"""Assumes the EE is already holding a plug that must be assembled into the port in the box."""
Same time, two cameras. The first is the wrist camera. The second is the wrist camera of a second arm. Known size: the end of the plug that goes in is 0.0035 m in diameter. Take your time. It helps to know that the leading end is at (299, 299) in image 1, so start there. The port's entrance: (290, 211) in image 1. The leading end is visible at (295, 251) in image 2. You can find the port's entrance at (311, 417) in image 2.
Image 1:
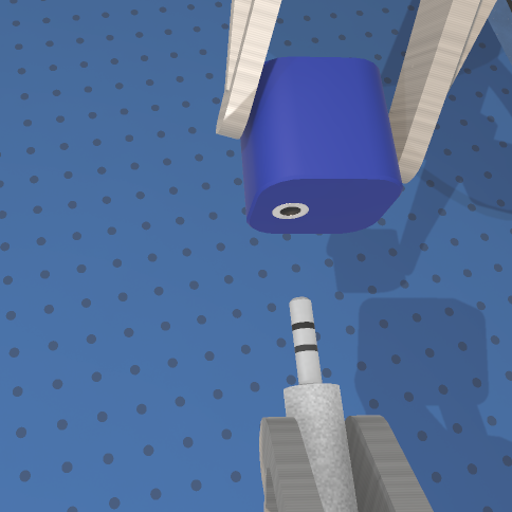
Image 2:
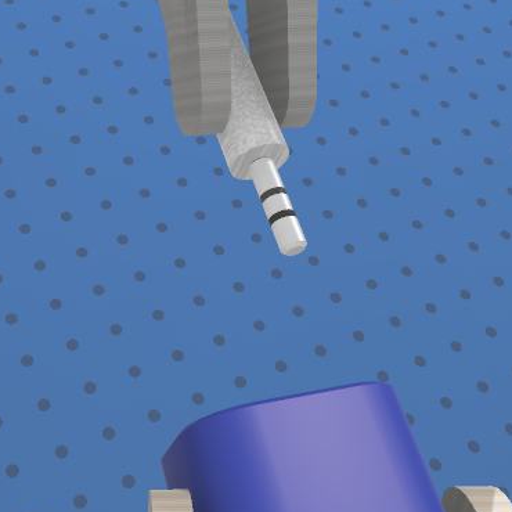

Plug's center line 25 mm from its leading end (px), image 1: (321, 466)
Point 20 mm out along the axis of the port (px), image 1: (301, 315)
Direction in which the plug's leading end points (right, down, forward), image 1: [-0.04, -0.91, 0.41]
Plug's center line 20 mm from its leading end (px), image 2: (245, 127)
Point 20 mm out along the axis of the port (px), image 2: (261, 274)
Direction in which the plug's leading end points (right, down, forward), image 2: [0.24, 0.85, -0.47]
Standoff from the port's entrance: 19.3 mm
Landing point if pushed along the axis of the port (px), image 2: (350, 395)
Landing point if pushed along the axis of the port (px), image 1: (287, 193)

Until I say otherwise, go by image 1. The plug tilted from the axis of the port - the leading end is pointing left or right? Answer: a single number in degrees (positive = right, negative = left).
-1

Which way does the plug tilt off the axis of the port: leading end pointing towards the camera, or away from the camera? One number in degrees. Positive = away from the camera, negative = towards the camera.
0

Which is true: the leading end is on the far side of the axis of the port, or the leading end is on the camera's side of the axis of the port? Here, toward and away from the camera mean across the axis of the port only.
Camera's side

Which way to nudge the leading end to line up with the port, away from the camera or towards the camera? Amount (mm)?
Away, 7.5 mm

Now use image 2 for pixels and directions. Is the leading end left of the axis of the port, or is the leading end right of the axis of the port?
Right

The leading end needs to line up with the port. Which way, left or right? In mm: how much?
Left, 5.1 mm
